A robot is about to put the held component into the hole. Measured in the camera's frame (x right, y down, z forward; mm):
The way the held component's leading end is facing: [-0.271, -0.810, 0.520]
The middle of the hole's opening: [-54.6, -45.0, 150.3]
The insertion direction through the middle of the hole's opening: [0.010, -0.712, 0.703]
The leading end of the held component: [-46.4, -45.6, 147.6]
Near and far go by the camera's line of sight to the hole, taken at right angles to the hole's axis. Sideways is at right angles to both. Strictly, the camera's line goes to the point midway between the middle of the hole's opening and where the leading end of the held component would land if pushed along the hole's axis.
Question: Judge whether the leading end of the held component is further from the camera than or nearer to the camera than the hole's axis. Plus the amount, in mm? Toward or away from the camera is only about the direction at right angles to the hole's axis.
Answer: 6.7 mm nearer

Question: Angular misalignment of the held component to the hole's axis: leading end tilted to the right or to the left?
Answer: left

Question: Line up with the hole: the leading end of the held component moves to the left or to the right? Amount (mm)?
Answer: 5.4 mm left
